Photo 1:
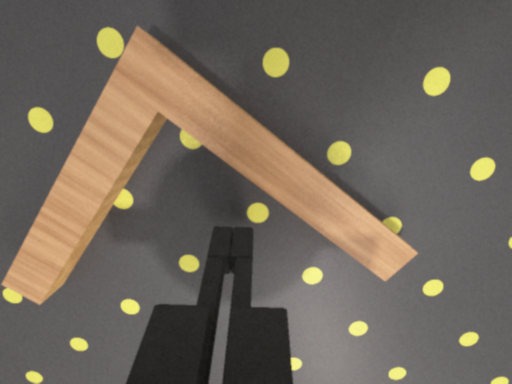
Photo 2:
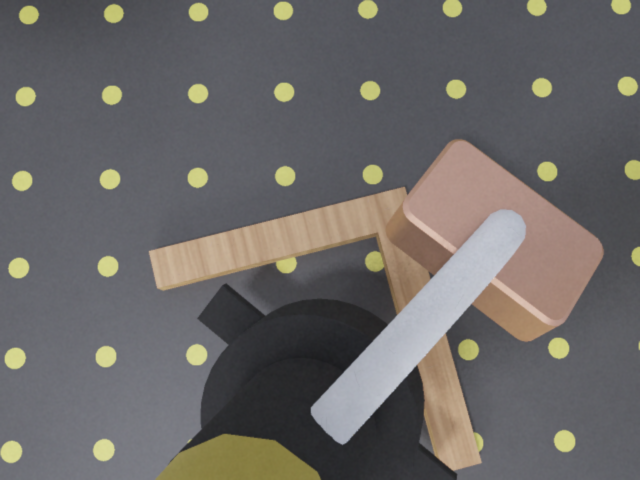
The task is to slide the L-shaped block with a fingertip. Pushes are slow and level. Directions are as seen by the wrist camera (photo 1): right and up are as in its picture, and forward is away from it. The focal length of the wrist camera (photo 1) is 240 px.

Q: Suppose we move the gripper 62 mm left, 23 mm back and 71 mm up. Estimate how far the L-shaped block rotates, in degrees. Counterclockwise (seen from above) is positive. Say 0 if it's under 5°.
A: 0

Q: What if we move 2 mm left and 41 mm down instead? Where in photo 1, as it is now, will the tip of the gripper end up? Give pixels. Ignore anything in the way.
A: (229, 327)
